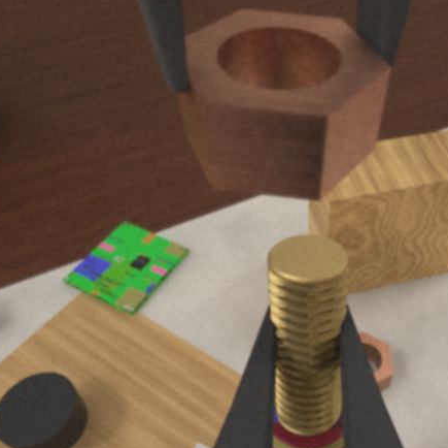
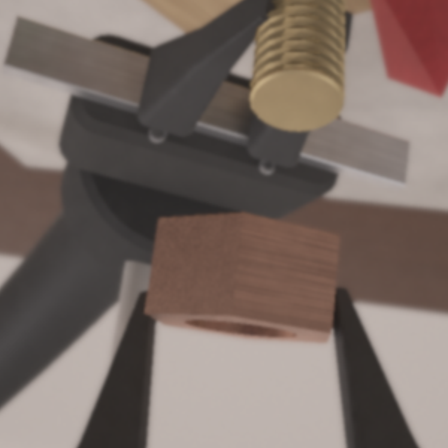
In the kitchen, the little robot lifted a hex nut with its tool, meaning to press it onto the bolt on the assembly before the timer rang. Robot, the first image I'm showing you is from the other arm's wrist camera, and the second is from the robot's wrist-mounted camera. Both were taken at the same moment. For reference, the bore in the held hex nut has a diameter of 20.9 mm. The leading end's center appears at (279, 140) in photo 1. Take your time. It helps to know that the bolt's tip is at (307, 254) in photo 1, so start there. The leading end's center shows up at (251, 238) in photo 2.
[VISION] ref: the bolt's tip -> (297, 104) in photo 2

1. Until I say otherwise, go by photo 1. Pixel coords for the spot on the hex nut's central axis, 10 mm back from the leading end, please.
(279, 93)

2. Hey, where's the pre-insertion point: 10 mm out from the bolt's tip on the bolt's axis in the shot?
(307, 218)

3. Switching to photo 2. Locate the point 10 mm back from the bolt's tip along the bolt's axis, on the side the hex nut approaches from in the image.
(295, 143)

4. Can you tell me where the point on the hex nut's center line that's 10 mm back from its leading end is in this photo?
(245, 291)

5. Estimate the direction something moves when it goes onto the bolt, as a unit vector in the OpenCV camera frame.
[0.08, -0.87, 0.49]

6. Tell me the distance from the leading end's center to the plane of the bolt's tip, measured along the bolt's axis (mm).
30

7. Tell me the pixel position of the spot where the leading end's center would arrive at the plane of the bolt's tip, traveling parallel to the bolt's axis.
(261, 111)

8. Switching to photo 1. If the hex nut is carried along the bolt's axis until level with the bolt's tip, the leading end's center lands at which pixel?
(283, 268)

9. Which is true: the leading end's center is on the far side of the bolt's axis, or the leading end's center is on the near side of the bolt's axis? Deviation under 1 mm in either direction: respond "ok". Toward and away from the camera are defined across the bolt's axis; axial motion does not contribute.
Near side

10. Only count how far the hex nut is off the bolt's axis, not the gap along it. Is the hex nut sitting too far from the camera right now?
No

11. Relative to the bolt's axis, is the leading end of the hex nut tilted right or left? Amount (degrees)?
3° left

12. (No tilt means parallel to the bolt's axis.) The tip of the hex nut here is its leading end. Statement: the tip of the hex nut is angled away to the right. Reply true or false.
false

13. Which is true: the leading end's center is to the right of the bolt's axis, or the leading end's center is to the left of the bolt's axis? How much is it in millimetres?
6 mm left

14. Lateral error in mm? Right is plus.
-6 mm

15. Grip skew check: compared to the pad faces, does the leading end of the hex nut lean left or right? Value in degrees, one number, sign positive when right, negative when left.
8

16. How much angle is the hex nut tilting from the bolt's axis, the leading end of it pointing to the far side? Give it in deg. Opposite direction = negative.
15

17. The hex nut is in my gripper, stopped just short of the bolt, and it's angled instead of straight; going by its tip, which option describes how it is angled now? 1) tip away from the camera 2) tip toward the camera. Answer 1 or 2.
1
